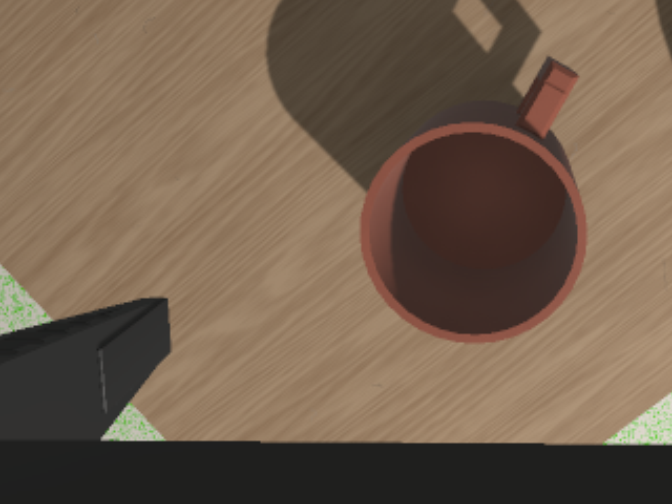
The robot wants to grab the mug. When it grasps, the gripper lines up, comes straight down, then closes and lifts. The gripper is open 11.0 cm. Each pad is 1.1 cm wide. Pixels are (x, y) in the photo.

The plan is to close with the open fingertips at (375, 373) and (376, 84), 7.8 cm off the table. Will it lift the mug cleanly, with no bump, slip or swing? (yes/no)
no
